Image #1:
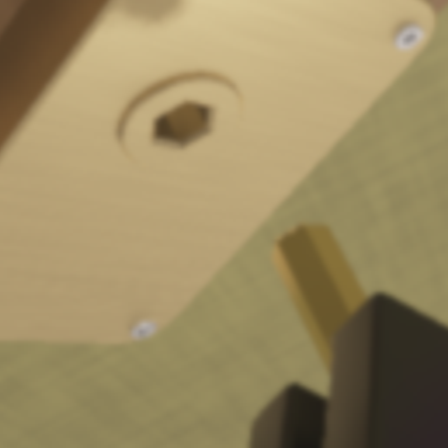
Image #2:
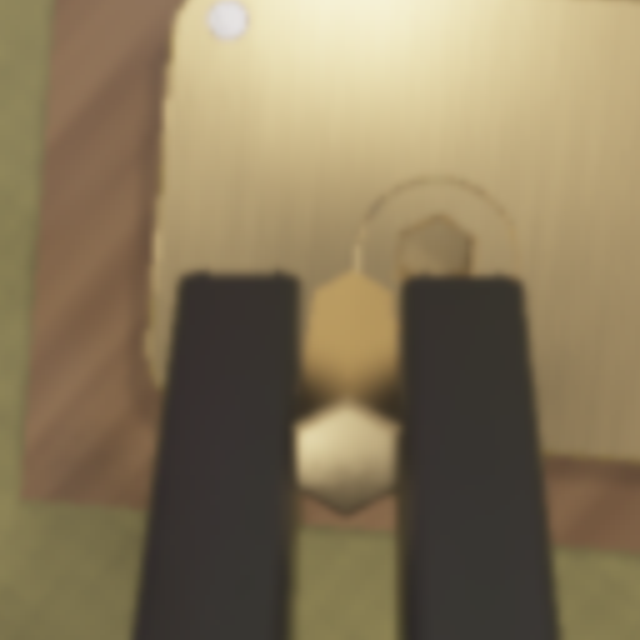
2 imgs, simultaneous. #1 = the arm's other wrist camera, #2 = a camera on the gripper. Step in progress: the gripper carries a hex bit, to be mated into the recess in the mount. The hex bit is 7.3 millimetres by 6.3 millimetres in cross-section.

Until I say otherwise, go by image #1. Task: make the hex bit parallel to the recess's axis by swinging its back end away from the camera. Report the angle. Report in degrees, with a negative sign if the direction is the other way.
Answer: 0
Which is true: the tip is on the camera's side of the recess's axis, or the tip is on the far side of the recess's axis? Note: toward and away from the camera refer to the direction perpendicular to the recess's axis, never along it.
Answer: Camera's side
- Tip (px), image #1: (298,239)
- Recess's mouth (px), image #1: (183,125)
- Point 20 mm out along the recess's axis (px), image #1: (243,253)
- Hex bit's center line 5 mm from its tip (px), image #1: (317,275)
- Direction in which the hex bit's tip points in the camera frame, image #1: [-0.43, -0.76, 0.49]
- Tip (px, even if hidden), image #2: (353,313)
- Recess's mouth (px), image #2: (437,260)
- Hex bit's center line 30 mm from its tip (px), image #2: (348,414)
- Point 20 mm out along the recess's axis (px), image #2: (448,305)
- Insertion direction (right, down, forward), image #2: [0.01, -0.09, 1.00]
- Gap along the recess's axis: 24.5 mm
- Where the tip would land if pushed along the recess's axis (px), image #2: (353,256)
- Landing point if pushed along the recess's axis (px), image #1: (218,80)
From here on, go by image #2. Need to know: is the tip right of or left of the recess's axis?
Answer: Left
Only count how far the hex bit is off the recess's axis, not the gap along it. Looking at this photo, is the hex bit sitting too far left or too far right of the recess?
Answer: It's sitting too far left.
